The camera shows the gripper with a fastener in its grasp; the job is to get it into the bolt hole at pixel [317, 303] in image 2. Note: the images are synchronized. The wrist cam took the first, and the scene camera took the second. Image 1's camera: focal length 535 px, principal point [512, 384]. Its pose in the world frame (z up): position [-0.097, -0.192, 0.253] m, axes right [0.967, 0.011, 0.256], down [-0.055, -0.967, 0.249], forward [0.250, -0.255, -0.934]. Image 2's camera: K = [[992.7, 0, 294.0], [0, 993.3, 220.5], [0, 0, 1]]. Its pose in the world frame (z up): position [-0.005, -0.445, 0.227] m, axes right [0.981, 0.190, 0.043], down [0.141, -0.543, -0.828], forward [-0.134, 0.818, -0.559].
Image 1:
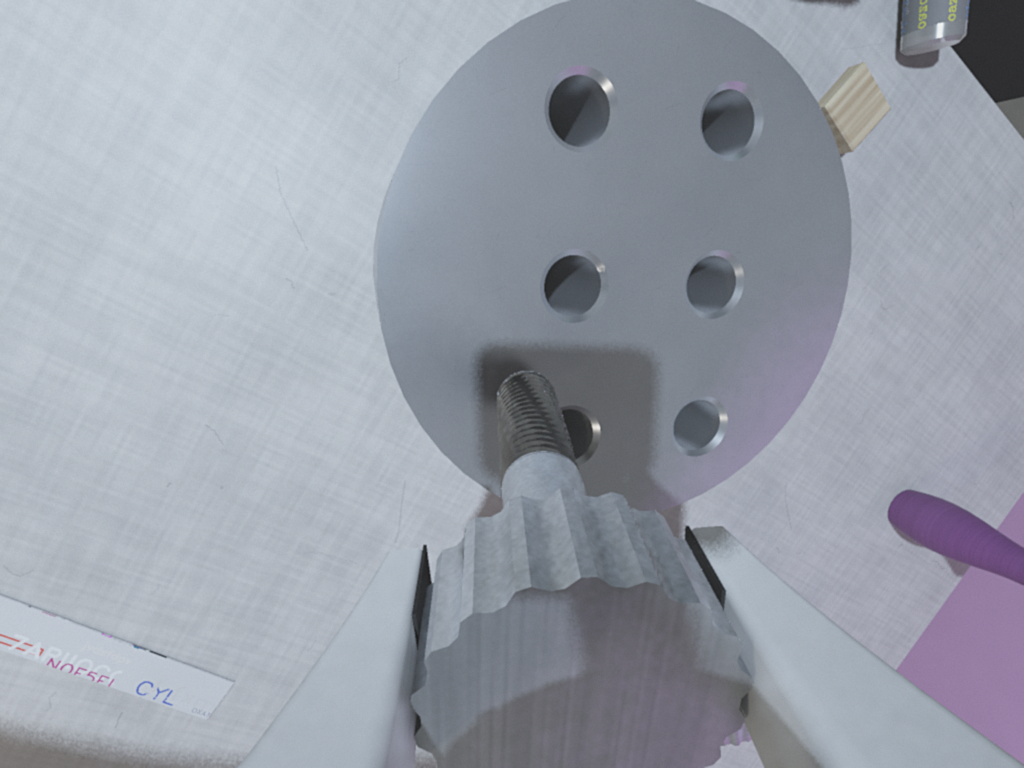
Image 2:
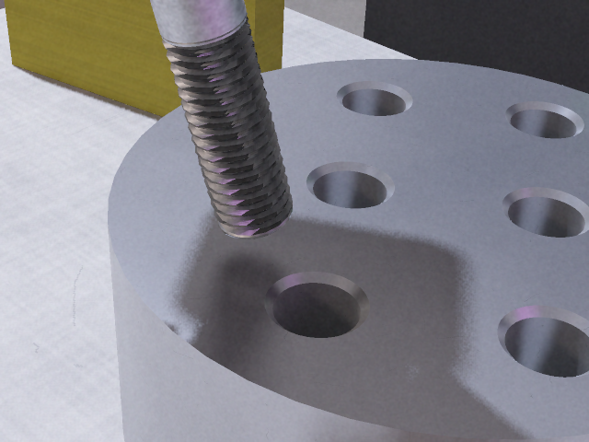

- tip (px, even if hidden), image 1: [525, 397]
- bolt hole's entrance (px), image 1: [568, 438]
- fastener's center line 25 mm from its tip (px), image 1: [532, 431]
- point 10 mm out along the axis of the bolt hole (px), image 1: [579, 447]
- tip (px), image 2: [255, 215]
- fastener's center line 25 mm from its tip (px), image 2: [233, 134]
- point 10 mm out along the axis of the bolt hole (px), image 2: [319, 269]
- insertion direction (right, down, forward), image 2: [-0.04, 0.83, 0.56]
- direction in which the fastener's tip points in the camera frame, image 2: [0.19, 0.77, 0.62]
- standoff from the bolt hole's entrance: 9.1 mm
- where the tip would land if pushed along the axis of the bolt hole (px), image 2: [255, 245]
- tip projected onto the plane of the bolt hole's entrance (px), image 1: [518, 390]

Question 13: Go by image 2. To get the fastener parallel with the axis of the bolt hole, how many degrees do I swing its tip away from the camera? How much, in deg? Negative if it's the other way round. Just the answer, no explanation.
-5

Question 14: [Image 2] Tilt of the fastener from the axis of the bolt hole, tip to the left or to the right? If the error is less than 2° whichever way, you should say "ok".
right

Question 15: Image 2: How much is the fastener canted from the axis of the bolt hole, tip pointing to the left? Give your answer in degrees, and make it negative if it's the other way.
-13

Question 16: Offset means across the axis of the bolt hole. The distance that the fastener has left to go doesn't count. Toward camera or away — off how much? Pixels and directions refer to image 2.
22.5 mm away from the camera.

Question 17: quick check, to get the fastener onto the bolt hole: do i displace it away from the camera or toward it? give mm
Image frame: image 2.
toward the camera, 22.5 mm
